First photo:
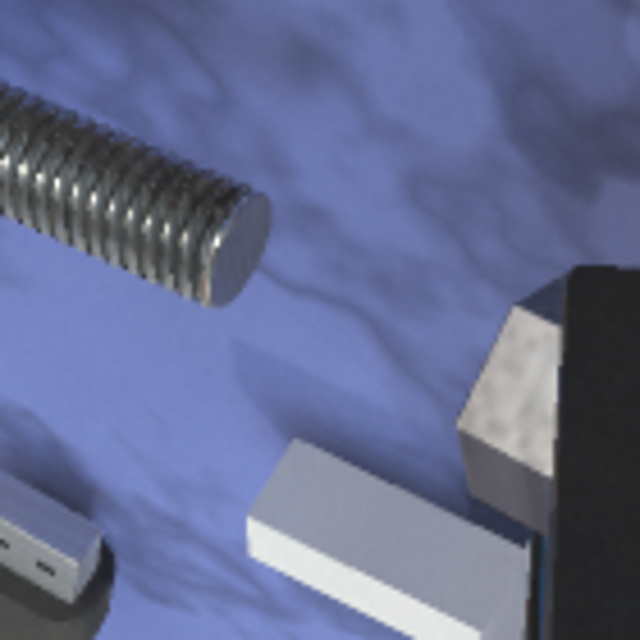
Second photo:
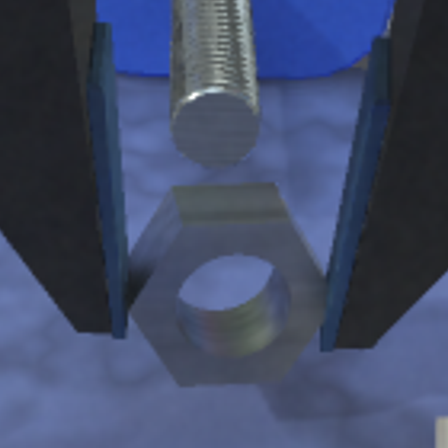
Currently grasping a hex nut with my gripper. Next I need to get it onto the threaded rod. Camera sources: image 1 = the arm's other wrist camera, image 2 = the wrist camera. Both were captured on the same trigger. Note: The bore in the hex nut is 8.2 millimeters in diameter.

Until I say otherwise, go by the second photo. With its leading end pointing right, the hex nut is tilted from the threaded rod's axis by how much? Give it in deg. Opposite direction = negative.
-7
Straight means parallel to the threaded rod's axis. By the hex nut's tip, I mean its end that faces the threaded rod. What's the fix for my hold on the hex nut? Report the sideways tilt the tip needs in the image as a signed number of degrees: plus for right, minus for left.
7°
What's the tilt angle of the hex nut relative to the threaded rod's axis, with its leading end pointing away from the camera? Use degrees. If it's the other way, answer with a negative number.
7
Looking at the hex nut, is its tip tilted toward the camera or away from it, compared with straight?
away
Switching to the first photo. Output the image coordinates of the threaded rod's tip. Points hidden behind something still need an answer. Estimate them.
(241, 252)
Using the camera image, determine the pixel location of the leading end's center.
(521, 375)
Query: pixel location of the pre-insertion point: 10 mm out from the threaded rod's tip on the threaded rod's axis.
(386, 315)
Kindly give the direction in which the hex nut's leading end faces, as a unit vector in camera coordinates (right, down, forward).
[-0.84, -0.35, 0.42]
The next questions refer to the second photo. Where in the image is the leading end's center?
(219, 262)
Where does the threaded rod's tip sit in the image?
(215, 130)
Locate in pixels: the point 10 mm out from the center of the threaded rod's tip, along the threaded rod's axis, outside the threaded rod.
(218, 195)
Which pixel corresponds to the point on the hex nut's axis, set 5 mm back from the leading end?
(229, 294)
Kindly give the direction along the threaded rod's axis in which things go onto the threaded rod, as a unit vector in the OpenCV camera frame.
[0.01, -0.66, 0.75]
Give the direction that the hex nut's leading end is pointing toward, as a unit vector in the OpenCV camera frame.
[-0.11, -0.55, 0.83]
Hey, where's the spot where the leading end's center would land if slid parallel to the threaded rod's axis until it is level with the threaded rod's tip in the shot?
(214, 130)
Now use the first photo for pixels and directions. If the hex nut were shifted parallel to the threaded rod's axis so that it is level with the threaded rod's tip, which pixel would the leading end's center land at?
(241, 252)
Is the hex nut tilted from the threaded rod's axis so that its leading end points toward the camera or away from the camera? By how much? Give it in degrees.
10° away
